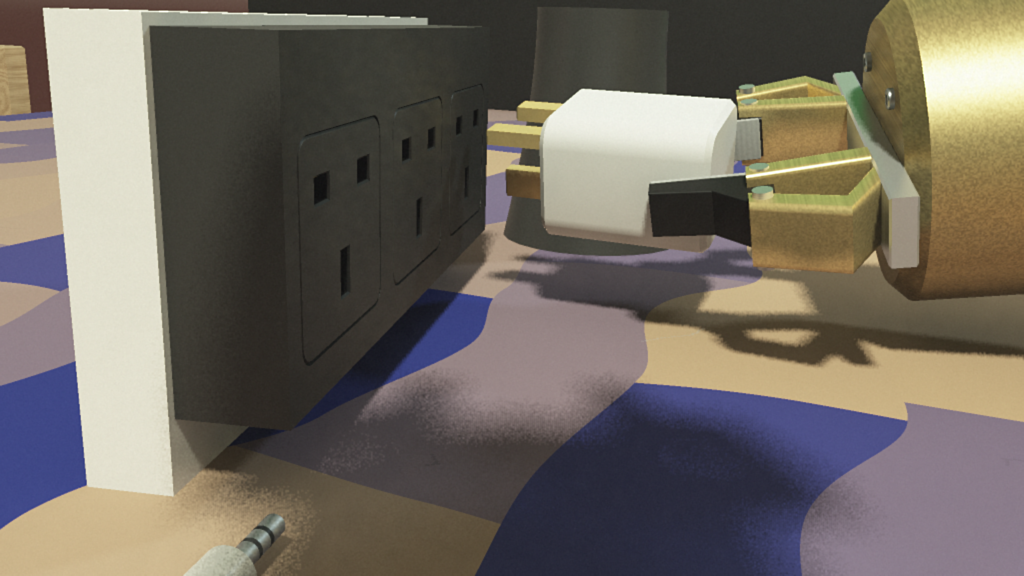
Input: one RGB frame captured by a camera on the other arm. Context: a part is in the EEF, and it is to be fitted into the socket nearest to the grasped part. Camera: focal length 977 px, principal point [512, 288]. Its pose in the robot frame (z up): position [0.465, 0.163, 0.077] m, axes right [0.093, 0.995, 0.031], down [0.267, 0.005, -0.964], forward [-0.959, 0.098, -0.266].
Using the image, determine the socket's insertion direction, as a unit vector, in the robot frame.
[-0.26, -0.97, 0.00]
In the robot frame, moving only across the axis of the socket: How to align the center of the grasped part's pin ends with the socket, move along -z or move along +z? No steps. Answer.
-z
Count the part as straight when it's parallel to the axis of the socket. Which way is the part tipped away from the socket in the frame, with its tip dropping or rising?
rising
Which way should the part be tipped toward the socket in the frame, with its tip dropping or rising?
dropping
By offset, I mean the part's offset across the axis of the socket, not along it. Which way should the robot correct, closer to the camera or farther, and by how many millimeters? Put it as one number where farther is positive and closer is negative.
-2.2 mm
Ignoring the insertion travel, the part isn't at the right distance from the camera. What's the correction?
Bring it closer to the camera.
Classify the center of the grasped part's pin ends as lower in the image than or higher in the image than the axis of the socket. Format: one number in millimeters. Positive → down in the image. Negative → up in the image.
-1.1
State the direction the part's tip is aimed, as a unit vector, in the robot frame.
[-0.45, -0.89, 0.01]
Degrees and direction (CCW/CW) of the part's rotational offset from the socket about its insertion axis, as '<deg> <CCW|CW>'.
12 CCW
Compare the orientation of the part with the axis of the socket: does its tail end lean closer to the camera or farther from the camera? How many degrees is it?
Closer, 12°
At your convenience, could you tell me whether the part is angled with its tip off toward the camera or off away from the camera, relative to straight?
Away
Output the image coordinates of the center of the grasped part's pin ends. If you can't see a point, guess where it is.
[506, 154]
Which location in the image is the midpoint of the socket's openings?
[467, 156]
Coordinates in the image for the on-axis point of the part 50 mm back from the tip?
[683, 171]
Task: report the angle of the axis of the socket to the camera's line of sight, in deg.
78°
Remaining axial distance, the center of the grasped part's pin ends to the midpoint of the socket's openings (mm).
10.8 mm
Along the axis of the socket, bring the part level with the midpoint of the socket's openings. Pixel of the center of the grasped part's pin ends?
[469, 152]
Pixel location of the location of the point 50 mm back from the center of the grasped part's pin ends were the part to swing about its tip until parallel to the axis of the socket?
[687, 164]
